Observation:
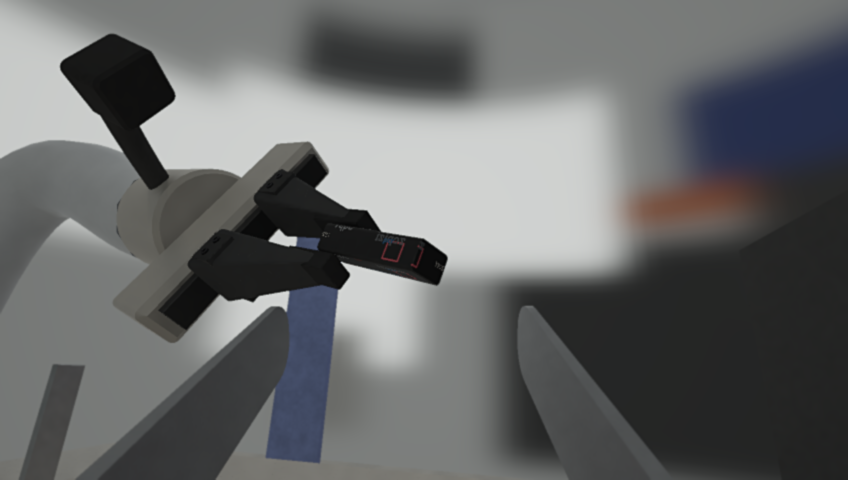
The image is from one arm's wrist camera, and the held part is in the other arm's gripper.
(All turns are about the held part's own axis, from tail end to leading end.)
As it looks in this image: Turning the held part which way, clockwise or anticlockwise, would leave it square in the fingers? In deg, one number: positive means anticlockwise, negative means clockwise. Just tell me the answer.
-20
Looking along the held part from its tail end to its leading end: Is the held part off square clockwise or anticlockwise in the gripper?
Clockwise
